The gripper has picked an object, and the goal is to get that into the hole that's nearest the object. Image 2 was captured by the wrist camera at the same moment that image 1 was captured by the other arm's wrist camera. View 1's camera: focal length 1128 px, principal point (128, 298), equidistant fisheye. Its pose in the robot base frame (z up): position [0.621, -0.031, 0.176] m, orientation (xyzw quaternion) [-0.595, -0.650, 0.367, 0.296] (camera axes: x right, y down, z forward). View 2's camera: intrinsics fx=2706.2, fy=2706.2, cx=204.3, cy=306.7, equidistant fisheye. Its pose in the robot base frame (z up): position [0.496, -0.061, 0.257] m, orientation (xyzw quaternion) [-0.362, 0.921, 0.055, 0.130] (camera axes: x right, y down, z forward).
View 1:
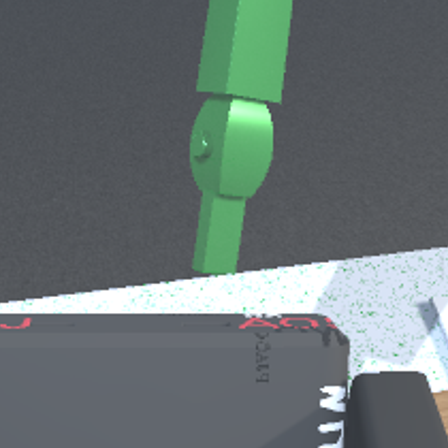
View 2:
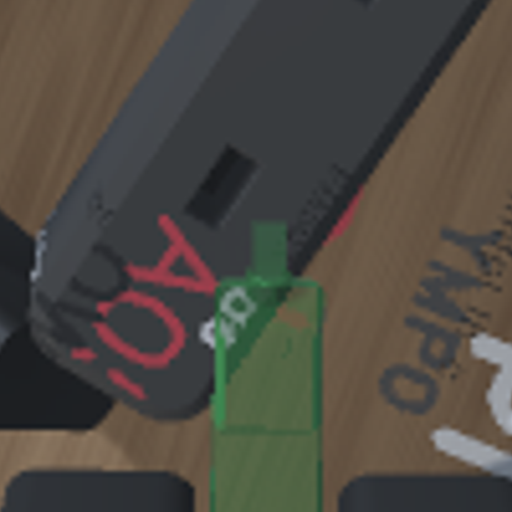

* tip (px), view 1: (213, 272)
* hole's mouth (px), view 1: (206, 324)
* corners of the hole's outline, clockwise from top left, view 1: (183, 322), (227, 322), (229, 326), (184, 326)
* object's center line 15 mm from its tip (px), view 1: (234, 125)
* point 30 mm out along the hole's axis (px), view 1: (208, 18)
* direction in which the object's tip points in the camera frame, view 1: [-0.13, 0.98, 0.15]
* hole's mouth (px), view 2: (223, 188)
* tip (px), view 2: (269, 256)
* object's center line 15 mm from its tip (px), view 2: (268, 371)
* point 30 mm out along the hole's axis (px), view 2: (246, 347)
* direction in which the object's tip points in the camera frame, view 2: [0.03, -0.40, 0.92]
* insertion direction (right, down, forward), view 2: [-0.03, -0.28, 0.96]
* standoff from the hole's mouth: 4.7 mm
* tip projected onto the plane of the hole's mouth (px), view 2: (265, 234)
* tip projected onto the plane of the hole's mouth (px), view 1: (212, 317)

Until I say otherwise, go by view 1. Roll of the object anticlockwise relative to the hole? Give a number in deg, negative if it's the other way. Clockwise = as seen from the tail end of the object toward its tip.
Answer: 33

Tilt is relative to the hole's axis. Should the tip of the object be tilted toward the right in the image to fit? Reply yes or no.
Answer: yes

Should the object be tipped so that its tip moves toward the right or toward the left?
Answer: Its tip should move toward the right.

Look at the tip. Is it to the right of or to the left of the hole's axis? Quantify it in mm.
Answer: 0.7 mm right

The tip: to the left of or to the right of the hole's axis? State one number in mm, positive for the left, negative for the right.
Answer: -0.7

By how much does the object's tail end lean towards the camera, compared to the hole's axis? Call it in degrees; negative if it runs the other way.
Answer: -2

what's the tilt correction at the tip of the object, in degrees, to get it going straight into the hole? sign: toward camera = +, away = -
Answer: -2°

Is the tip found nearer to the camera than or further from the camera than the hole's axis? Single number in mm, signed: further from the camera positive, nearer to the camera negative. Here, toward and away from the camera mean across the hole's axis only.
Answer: 3.5

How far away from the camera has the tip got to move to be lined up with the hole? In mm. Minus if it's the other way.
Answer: -3.5
